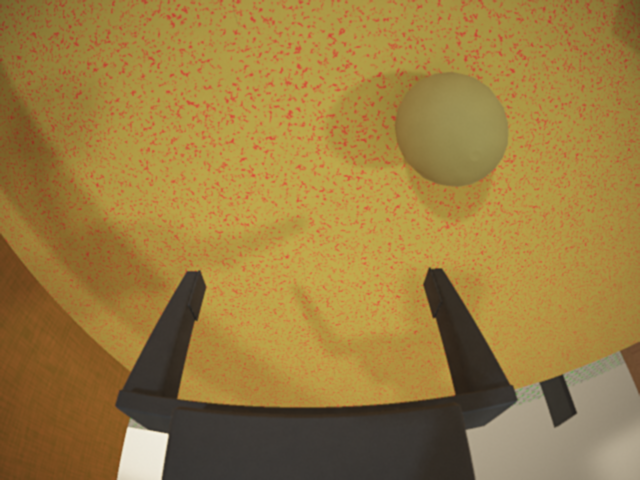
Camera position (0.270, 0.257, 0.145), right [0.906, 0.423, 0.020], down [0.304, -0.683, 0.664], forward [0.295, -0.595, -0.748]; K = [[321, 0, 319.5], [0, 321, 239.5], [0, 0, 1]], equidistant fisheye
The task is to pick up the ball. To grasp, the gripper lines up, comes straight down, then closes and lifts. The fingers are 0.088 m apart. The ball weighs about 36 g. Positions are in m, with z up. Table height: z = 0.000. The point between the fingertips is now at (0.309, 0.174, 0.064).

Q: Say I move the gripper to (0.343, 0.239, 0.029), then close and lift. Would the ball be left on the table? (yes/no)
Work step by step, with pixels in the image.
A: Open fingertips: (350, 128) and (537, 144)
Their height above the table: 0.029 m
Way in: clear.
The fingers overlap it by 0.020 m from their tips.
Width at the pads: 0.047 m
Once gripped, the pads press on it about 10° from head-on.
Weight: about 36 g
Center of mass: (451, 129), 0.001 m horizontally from the middle of where it's gripped
The pads can hold that.
Answer: no

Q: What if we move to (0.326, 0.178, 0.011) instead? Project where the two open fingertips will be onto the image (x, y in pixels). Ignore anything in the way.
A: (262, 205) and (429, 205)

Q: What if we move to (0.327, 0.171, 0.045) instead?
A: (251, 263) and (441, 260)
